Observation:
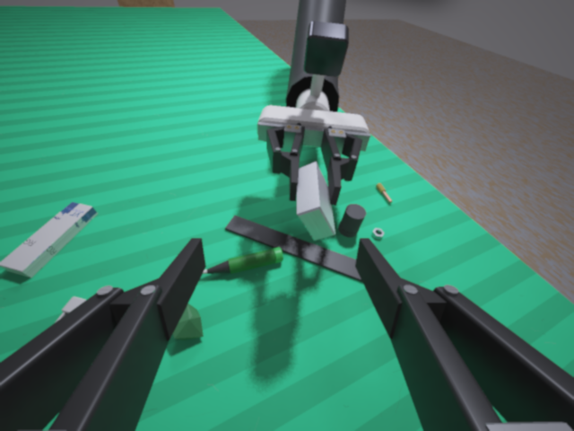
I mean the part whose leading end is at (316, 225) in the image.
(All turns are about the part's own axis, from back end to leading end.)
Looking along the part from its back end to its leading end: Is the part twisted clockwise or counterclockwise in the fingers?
Clockwise
